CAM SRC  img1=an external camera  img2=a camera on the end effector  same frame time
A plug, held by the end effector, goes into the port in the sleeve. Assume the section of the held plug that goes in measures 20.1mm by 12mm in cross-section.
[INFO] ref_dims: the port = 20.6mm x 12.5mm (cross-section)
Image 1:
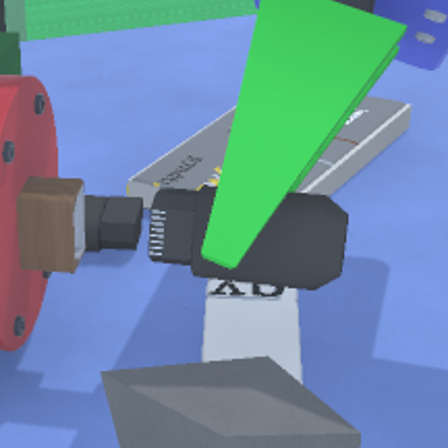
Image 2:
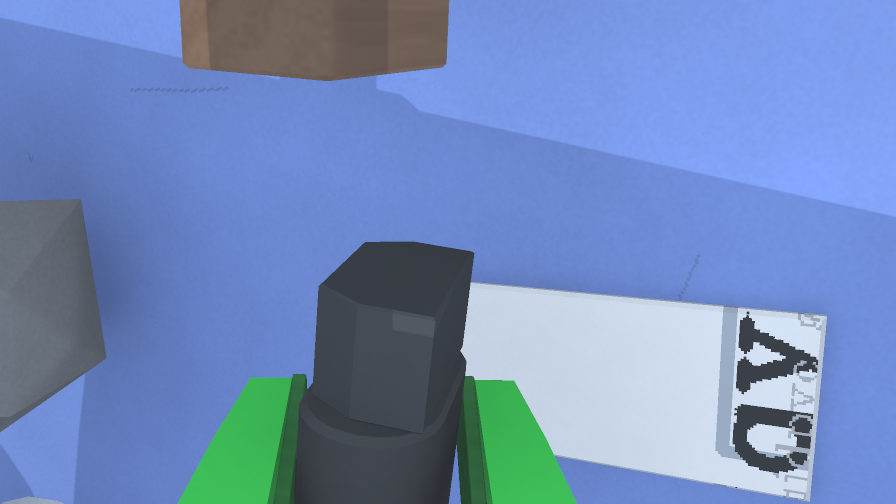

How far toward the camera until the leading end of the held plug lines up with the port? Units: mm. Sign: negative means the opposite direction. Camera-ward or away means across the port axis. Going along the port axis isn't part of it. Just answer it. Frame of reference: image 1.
+7
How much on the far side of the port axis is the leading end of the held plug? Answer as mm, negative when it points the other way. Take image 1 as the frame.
+7
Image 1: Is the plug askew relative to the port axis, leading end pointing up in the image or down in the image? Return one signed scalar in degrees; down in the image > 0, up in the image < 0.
-2
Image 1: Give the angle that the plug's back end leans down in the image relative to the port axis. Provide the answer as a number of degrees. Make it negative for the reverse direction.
+2
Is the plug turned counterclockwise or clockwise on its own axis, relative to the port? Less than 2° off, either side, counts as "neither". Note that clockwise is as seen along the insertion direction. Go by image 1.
Clockwise
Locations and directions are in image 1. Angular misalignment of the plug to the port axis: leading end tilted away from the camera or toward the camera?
Away
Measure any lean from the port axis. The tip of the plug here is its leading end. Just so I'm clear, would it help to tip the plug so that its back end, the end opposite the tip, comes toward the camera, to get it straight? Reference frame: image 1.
No
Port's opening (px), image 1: (79, 226)
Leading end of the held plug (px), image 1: (154, 226)
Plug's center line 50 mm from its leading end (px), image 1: (343, 245)
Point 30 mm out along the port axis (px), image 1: (187, 233)
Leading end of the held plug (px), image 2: (399, 270)
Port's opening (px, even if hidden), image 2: (326, 67)
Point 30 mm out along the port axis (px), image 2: (326, 356)
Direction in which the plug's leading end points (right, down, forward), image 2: [0.11, -0.94, -0.33]
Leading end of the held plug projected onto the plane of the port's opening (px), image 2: (405, 71)
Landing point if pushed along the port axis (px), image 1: (84, 221)
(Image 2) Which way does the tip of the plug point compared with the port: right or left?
Right
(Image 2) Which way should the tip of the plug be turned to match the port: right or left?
Left
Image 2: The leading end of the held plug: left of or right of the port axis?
Right
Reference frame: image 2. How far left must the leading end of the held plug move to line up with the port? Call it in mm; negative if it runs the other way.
+7
